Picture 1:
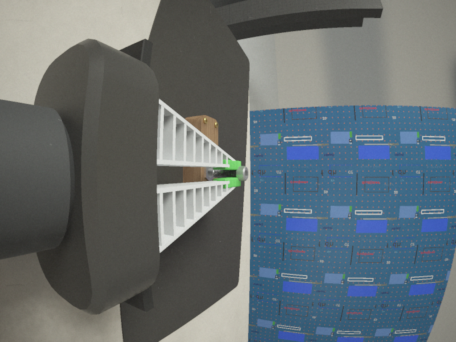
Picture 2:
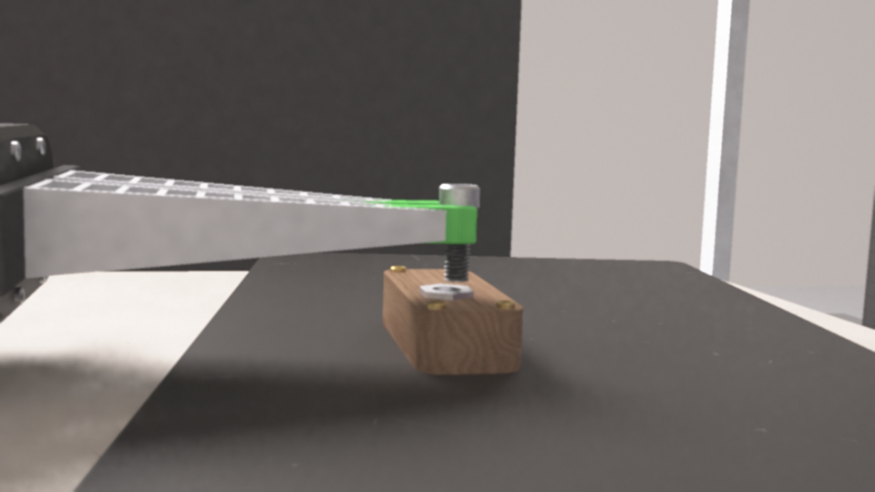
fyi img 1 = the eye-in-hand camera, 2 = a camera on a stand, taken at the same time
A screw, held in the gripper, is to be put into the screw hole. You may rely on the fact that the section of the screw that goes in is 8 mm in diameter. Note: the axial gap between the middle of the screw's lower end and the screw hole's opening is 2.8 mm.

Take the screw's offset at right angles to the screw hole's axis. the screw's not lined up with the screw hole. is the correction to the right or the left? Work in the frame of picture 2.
to the left
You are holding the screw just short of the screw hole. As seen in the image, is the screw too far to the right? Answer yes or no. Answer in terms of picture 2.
Yes
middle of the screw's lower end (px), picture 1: [214, 173]
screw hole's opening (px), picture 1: [210, 172]
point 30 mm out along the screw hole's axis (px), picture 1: [242, 172]
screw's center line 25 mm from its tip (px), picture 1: [241, 173]
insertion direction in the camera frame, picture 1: [-0.92, 0.00, 0.39]
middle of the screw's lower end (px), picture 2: [456, 280]
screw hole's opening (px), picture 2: [446, 288]
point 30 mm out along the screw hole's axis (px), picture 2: [450, 192]
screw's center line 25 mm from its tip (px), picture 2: [459, 200]
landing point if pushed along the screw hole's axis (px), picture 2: [456, 289]
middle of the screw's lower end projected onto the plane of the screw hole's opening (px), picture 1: [211, 173]
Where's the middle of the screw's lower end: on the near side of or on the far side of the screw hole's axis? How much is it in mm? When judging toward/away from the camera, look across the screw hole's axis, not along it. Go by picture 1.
far side, 3 mm
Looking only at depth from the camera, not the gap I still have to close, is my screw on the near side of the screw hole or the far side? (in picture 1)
It's on the far side.
